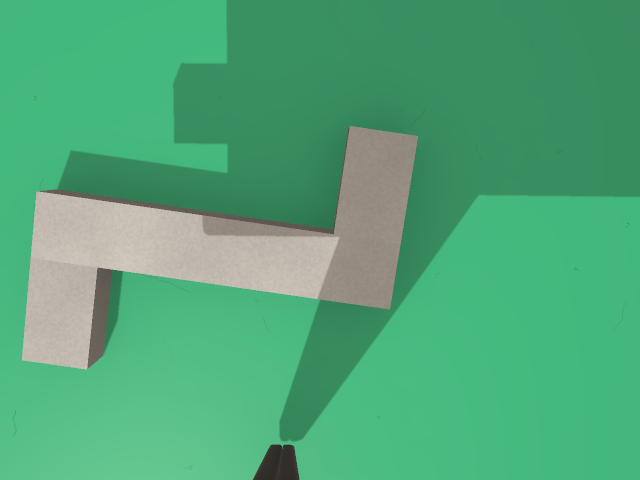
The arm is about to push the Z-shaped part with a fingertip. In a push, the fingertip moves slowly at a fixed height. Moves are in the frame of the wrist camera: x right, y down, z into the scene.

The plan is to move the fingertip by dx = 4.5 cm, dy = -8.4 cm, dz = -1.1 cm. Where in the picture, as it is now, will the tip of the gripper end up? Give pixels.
[461, 123]

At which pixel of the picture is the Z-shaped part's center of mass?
[219, 247]

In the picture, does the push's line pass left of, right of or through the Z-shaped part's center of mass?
Right of it

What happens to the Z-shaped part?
It slides, and turns counterclockwise by about 25° (seen from above).

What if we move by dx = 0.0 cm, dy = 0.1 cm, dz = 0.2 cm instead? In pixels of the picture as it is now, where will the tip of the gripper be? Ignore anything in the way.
[282, 452]
